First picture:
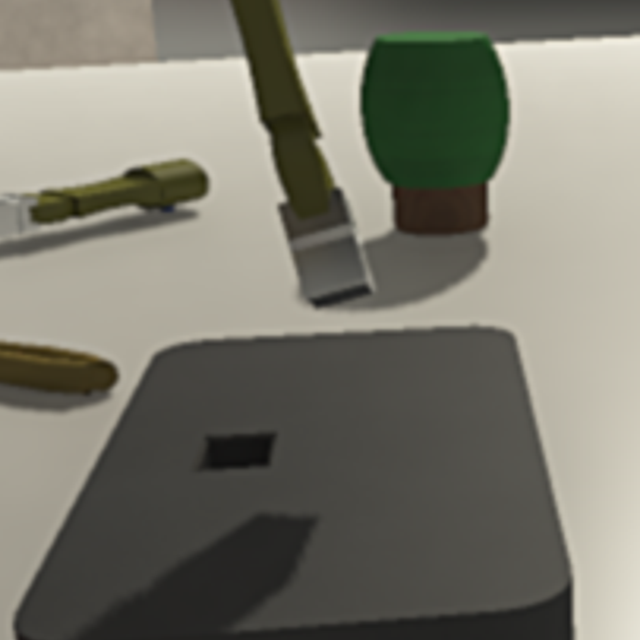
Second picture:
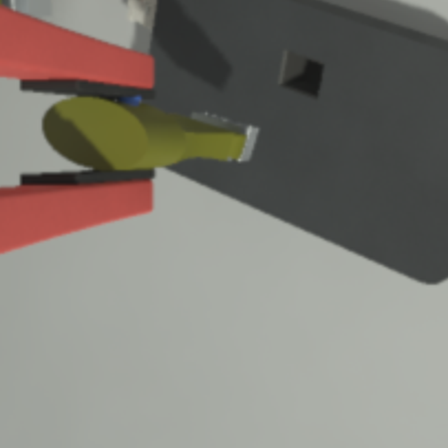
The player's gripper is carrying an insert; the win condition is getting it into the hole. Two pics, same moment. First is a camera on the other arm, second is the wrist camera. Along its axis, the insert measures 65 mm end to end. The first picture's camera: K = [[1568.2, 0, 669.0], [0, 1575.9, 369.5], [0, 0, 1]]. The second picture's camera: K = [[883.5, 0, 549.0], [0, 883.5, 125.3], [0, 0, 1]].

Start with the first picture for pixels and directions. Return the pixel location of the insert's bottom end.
(341, 296)
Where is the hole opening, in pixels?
(235, 451)
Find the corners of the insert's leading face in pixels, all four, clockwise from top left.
(306, 299), (367, 282), (374, 293), (317, 309)
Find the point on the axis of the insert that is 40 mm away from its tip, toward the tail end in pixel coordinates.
(256, 5)
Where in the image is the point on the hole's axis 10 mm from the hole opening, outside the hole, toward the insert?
(228, 379)
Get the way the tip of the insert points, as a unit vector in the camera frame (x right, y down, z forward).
[0.29, 0.96, -0.04]
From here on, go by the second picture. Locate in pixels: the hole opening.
(301, 74)
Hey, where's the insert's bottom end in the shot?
(231, 137)
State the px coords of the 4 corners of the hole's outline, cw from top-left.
(285, 51), (322, 64), (316, 97), (280, 83)
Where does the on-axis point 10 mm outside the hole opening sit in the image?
(274, 75)
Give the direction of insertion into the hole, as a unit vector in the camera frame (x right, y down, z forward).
[0.42, -0.09, 0.90]
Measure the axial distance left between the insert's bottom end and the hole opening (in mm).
21 mm
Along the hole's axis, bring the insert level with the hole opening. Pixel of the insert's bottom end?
(288, 129)
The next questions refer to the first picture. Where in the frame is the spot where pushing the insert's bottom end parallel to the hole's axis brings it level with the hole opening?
(352, 445)
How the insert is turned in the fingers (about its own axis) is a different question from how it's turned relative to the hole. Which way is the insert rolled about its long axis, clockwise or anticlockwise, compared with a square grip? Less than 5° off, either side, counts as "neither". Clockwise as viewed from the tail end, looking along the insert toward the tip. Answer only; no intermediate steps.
Clockwise
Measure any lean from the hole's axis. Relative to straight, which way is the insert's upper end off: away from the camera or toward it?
Its upper end is off away from the camera.
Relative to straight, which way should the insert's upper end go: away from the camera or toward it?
Its upper end should go toward the camera.
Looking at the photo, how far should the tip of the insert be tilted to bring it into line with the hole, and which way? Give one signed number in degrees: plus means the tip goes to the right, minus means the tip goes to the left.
-11.0°
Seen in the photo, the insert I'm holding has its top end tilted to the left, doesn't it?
Yes
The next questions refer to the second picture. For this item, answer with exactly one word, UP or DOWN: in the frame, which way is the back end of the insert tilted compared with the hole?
UP
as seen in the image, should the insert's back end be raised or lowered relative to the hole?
it should be lowered.
